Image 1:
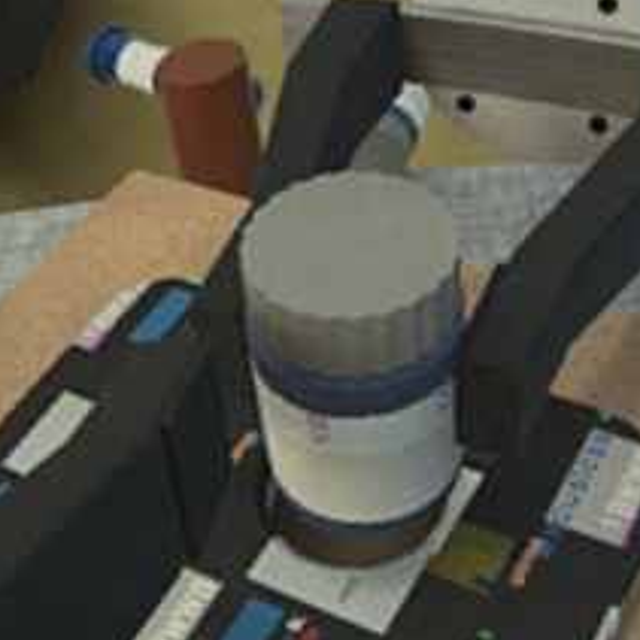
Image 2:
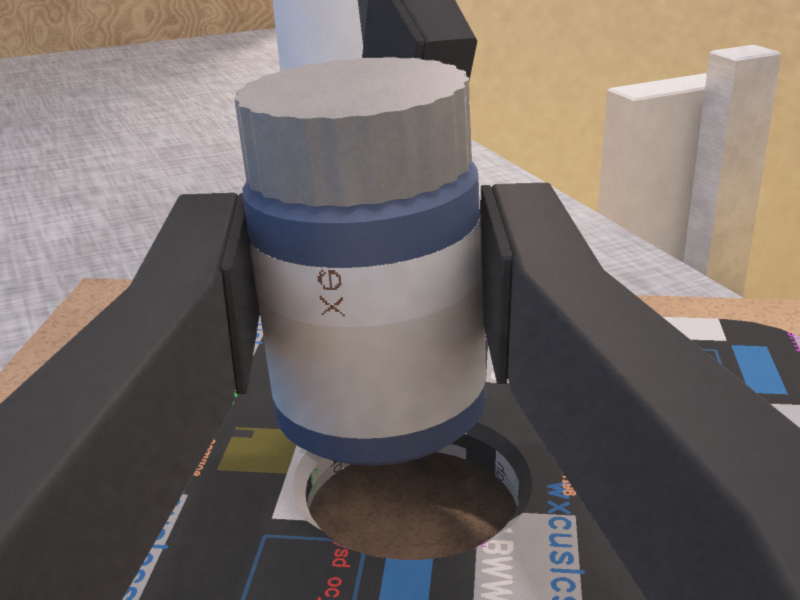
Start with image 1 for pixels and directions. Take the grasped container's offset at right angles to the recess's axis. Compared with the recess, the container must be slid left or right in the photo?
Left
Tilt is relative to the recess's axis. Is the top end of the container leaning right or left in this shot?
Right.
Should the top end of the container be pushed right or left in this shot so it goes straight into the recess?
Left.
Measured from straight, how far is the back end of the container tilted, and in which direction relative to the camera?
2°, toward the camera
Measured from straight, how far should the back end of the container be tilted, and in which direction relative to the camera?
2°, away from the camera
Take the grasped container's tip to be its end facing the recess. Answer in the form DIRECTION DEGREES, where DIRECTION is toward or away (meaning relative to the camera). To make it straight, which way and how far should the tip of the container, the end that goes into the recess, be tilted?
toward 2
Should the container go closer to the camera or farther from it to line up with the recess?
Farther
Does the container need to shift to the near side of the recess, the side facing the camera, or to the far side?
far
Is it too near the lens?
Yes
